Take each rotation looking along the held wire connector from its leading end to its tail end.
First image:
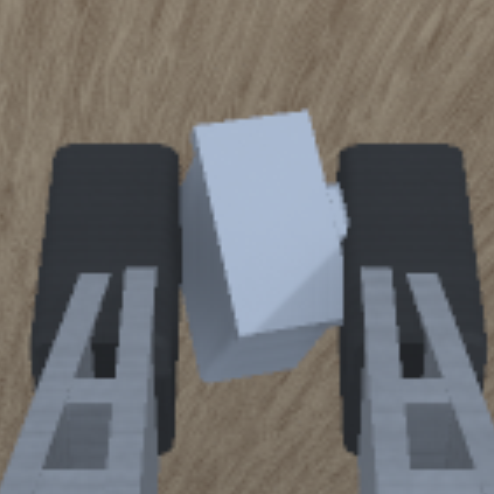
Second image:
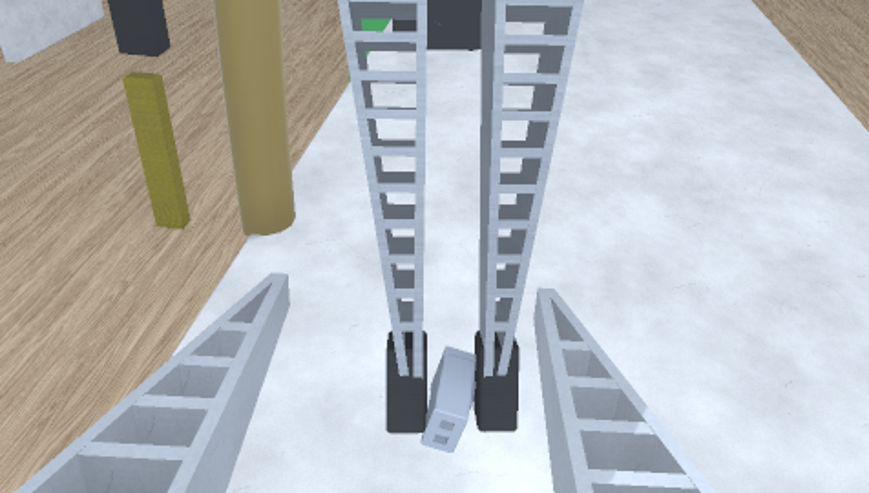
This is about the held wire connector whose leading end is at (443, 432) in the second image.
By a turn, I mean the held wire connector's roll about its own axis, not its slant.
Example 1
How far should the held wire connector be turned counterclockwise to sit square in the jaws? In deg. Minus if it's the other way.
12

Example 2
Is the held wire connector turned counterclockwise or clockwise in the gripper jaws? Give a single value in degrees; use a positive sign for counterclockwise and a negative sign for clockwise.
-12
